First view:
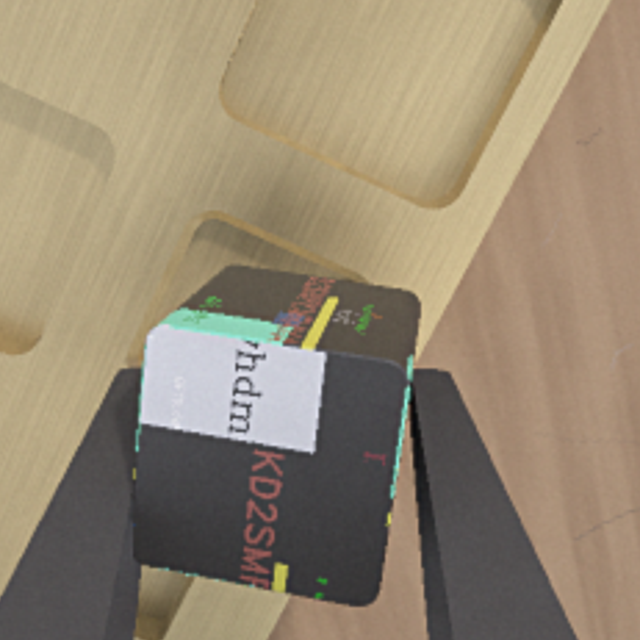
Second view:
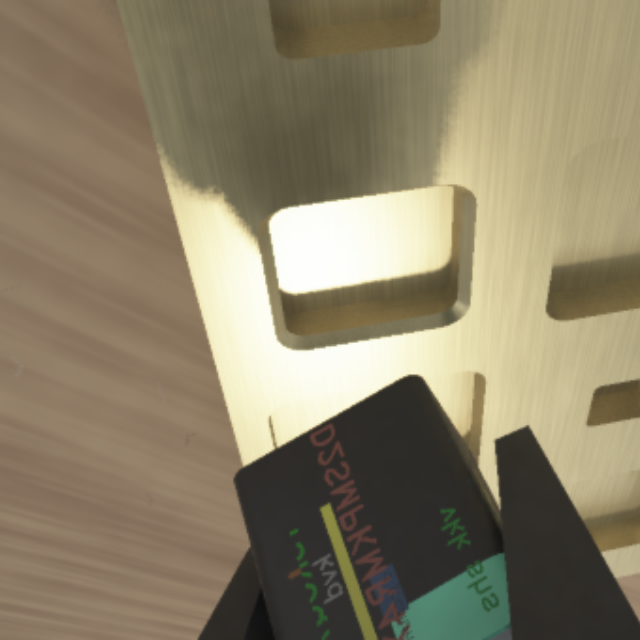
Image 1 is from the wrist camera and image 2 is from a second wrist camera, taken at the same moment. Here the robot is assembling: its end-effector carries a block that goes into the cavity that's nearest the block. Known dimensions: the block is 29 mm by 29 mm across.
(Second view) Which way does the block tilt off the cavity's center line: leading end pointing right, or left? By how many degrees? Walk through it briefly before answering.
Leading end at (360, 463)
20 mm back along its center line: (412, 594)
If it were straight, that would be at (386, 603)
The difference has a component of 27.8 px right
At about 7.86 px/mm, that's 27.8 / 7.86 = 3.5 mm
Its rear end leans asin(3.5 / 20) = 10° that way, so its leading end points left
Answer: Left, 10°
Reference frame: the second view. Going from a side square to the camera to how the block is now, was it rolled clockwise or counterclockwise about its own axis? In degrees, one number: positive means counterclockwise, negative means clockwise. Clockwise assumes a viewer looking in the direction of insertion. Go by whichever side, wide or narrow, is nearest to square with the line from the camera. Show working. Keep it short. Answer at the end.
Across its leading end, its midline runs from (272, 512) to (446, 413)
Square to the camera, that would run from (266, 505) to (450, 422)
So it's rolled about 11° counterclockwise
Answer: 11
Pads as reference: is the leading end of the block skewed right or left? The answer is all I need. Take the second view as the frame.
Left
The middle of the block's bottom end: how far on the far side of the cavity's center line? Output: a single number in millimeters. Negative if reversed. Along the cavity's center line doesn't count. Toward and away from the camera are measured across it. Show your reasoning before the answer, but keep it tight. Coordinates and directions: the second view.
The second view: leading end at (360, 463), cavity at (372, 273)
The first view: leading end at (308, 374), cavity at (249, 331)
Let g be the gap along the axis, d the offset away from the second view's camera, and s the offset to the right in the second view
s ≈ -7.8 mm
In the second view it looks 26.3 mm out along the axis: 0.74 g + 0.67 d + 0.03 s = 26.3
In the first view it looks 4.9 mm out along the axis: 0.34 g - 0.92 d - 0.2 s = 4.9
Solving: g = 29.3 mm, d = 7.2 mm
Answer: 7.2
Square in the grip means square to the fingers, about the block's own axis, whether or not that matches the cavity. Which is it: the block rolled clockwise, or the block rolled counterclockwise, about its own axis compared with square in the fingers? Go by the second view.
Clockwise
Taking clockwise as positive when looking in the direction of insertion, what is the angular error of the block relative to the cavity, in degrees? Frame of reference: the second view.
-19°
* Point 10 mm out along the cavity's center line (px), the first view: (246, 352)
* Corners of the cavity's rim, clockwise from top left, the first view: (202, 214), (370, 290), (292, 442), (130, 372)
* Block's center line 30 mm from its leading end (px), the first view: (268, 456)
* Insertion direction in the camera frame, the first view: [0.01, -0.27, 0.96]
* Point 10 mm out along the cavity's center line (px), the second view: (383, 319)
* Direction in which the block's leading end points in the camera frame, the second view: [-0.37, -0.61, 0.70]
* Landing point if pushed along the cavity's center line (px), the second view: (332, 311)
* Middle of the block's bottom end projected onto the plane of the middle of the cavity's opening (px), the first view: (306, 309)
